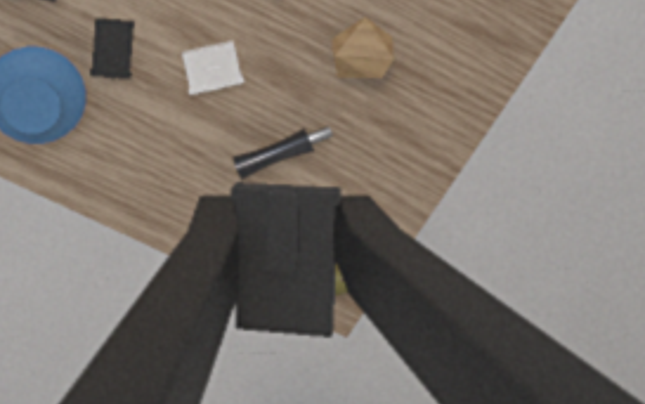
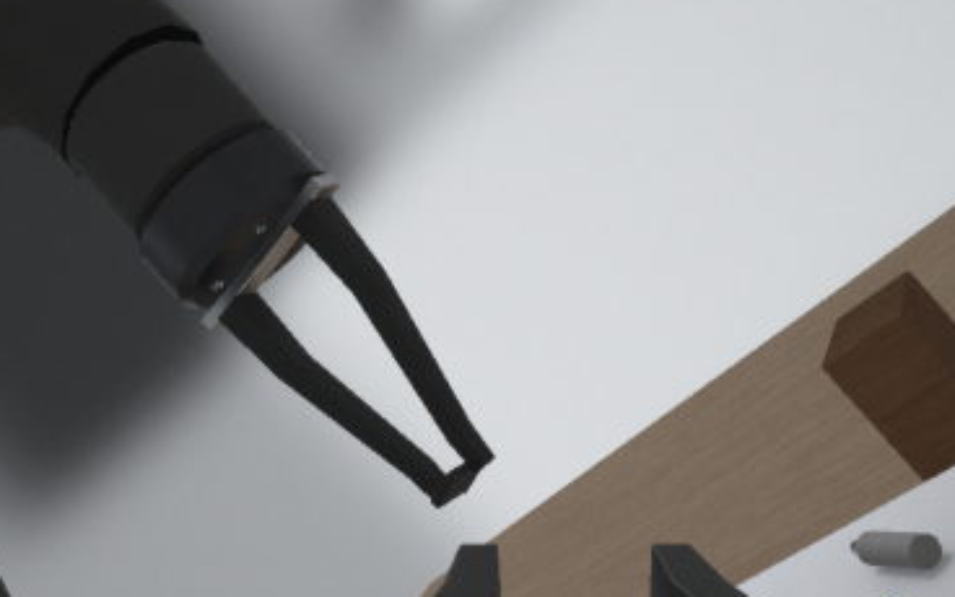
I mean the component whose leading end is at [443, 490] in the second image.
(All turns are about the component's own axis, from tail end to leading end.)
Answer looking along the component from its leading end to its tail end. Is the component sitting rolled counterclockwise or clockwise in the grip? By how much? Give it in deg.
13.7 degrees counterclockwise
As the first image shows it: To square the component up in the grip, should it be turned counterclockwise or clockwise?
counterclockwise
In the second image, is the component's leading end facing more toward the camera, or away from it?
toward
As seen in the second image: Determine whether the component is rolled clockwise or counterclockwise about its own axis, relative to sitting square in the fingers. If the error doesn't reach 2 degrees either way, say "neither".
counterclockwise
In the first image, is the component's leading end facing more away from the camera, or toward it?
away
